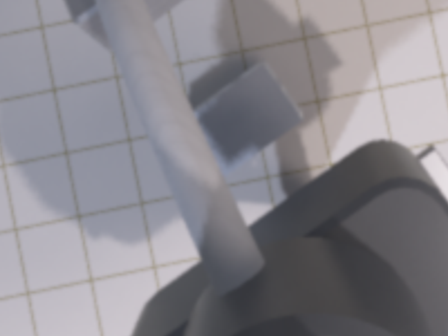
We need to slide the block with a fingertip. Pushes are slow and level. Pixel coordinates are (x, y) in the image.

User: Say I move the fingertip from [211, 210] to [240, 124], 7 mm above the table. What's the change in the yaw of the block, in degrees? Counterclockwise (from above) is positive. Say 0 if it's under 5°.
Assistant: 0

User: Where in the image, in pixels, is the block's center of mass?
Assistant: [242, 118]

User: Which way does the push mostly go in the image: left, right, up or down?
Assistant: up
